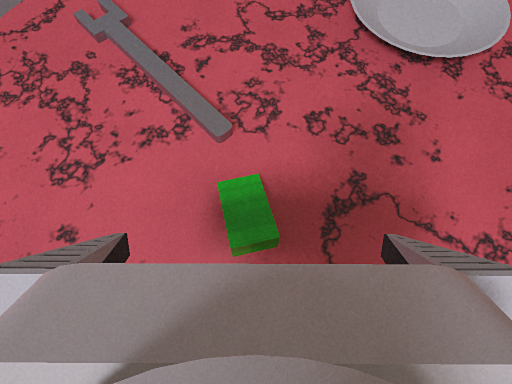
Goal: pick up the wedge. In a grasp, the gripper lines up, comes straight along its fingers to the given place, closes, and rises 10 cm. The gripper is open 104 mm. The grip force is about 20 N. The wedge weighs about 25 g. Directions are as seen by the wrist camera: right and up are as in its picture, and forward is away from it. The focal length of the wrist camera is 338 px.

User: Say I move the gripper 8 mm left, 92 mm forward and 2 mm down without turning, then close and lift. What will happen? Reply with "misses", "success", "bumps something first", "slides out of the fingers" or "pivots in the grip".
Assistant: success

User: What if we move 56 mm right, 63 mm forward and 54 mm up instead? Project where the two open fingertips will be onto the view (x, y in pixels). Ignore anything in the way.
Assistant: [262, 137] and [436, 138]

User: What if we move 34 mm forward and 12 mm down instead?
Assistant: [153, 257] and [357, 257]

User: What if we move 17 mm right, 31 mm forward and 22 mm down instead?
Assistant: [186, 278] and [393, 279]
